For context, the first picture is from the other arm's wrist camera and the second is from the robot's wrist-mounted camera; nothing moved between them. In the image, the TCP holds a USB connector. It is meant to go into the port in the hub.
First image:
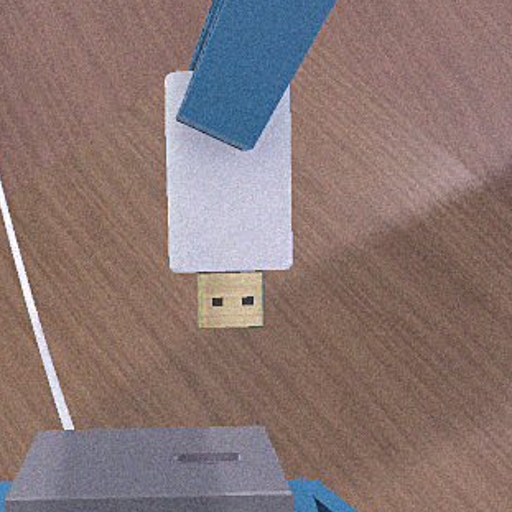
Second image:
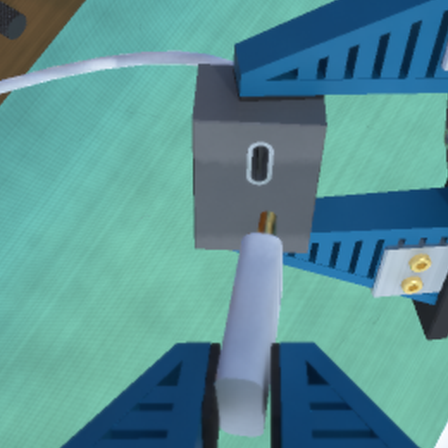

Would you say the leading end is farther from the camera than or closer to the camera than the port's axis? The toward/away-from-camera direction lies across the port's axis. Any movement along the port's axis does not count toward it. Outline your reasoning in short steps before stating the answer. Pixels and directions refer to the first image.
The first image: leading end at (231, 328), port at (207, 457)
The second image: leading end at (268, 228), port at (259, 163)
Let g be the gap along the axis, d the offset away from the first image's camera, and s the offset to the right in the first image
s ≈ 3.1 mm
In the first image it looks 15.6 mm out along the axis: 0.92 g + 0.38 d - 0.01 s = 15.6
In the second image it looks 1.4 mm across the axis (right is positive): -0.99 d + 0.13 s = 1.4
Solving: g = 17.4 mm, d = -1.0 mm
Answer: Closer

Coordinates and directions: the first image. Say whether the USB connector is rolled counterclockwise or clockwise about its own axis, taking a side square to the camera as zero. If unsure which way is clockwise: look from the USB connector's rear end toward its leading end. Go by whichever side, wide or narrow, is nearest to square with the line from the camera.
Counterclockwise

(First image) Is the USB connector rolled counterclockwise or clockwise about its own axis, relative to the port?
Counterclockwise

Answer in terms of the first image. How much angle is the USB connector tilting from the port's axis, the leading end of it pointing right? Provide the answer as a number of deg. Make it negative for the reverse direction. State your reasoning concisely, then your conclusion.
Leading end at (231, 328)
20 mm back along its center line: (228, 162)
If it were straight, that would be at (231, 160)
The difference has a component of 3.0 px left
At about 8.45 px/mm, that's 3.0 / 8.45 = 0.4 mm
Its rear end leans asin(0.4 / 20) = 1° that way, so its leading end points right
Answer: 1

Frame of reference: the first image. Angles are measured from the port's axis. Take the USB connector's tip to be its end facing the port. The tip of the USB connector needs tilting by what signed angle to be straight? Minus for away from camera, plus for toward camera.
-7°

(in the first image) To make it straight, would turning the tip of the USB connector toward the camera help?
No
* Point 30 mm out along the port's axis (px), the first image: (206, 224)
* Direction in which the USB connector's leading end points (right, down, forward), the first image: [0.03, 1.00, 0.08]
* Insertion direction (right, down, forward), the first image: [0.02, 0.98, 0.20]
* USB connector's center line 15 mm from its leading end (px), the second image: (255, 309)
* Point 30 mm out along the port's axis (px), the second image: (258, 307)
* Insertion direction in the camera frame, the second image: [0.01, -0.71, 0.71]
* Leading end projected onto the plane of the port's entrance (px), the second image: (268, 151)
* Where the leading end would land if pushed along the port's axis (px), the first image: (231, 460)

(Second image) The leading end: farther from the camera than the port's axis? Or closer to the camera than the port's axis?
Closer

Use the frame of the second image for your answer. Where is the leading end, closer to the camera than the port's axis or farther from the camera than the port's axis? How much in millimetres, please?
2.9 mm closer
